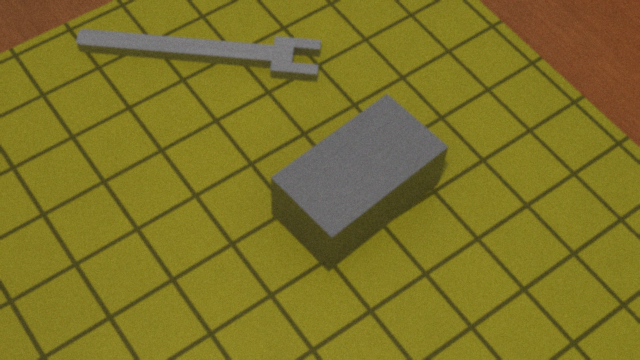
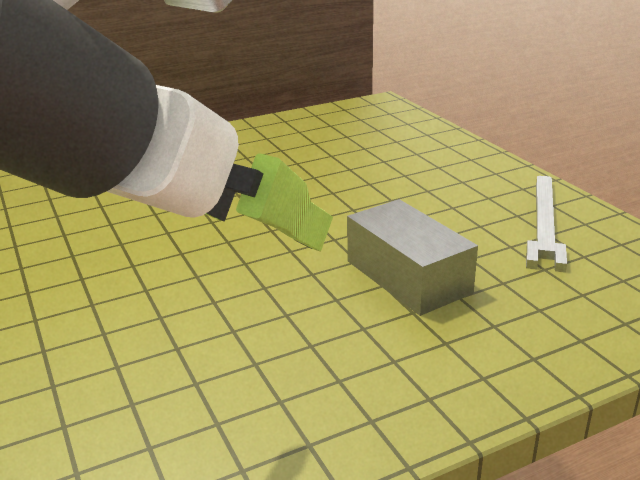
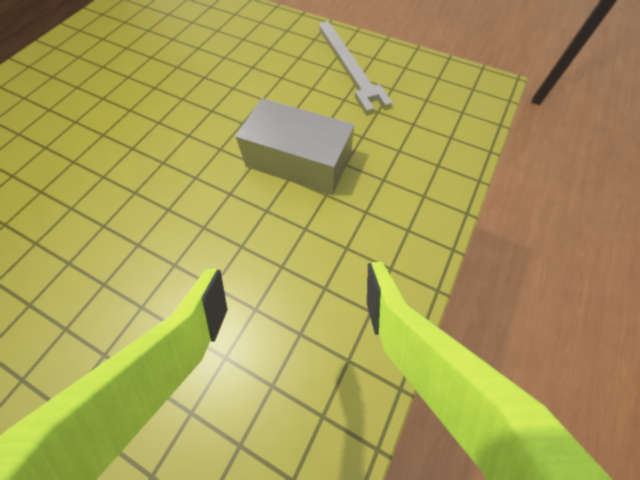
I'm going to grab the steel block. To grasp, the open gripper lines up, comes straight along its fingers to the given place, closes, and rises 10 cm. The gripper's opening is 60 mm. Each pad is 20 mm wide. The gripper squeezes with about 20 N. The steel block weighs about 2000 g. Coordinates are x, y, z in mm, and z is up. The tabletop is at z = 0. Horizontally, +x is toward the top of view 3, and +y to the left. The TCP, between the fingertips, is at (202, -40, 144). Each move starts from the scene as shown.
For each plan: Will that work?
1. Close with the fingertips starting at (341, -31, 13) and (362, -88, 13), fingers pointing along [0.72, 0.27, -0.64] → No
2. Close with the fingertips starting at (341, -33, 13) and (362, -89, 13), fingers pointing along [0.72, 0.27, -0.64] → No
